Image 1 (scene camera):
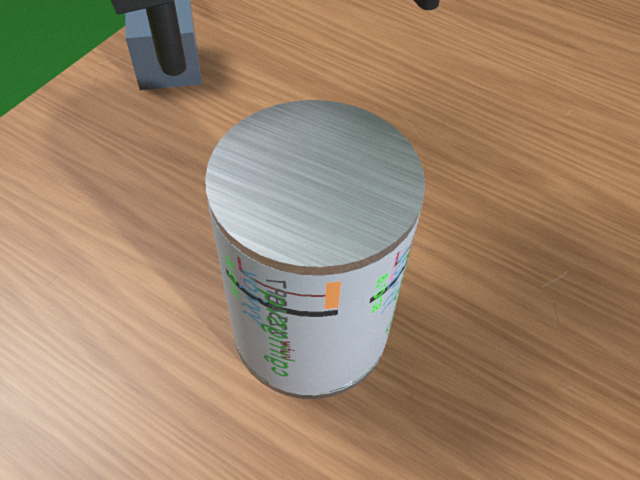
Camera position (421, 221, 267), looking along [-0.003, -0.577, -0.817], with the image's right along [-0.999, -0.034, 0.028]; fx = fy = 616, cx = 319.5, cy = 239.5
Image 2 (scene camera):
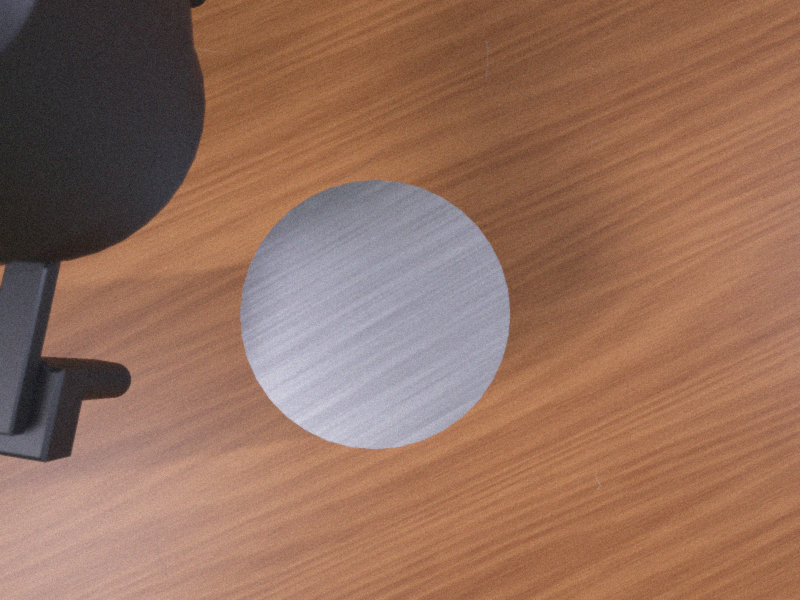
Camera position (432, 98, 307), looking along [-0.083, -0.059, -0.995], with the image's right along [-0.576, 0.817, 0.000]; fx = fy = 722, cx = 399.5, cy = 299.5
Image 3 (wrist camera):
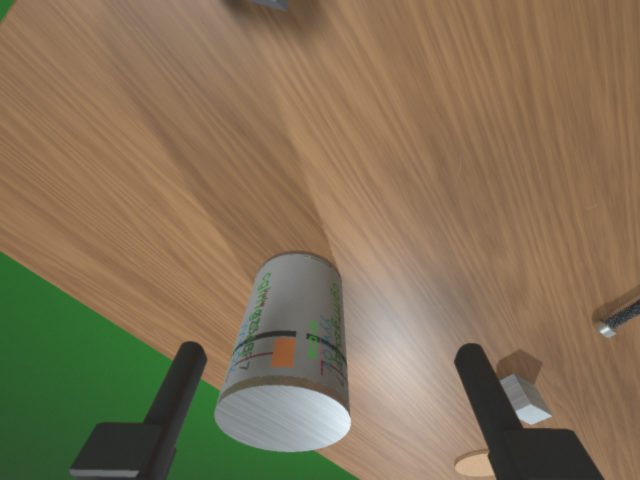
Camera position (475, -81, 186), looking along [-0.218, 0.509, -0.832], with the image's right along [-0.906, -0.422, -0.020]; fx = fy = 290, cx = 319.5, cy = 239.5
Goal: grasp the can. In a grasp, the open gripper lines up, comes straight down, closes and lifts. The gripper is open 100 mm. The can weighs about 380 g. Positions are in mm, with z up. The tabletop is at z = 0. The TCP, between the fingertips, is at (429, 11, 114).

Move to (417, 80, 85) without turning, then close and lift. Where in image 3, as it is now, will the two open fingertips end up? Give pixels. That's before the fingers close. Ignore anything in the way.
(217, 377) and (379, 378)

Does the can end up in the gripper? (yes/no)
yes

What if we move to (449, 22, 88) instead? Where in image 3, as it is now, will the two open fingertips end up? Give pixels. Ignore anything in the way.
(179, 306) and (386, 307)

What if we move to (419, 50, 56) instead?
(239, 311) and (394, 312)
